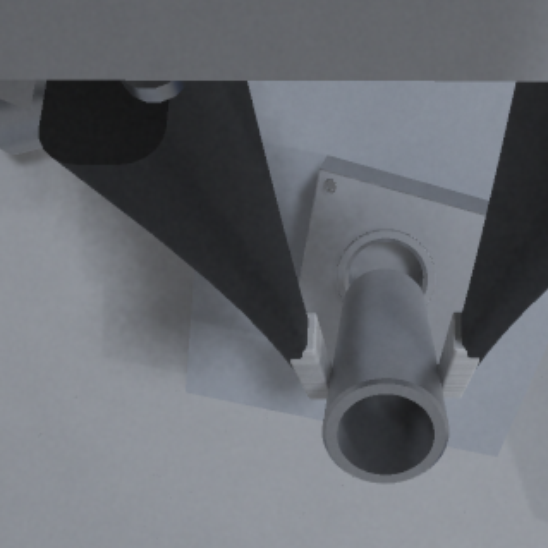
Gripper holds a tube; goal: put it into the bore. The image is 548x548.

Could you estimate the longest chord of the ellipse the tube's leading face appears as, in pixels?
84

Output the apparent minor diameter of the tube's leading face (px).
79

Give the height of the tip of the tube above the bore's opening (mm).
36.5

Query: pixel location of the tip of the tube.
x=384, y=309

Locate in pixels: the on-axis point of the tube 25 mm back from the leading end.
x=384, y=336

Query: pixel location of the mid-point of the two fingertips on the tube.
x=385, y=383

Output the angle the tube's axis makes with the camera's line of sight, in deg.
21

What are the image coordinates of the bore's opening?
x=386, y=280

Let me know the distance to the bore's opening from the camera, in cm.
25.1 cm

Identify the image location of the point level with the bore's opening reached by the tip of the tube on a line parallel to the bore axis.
x=384, y=279

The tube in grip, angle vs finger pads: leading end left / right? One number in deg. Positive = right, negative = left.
0
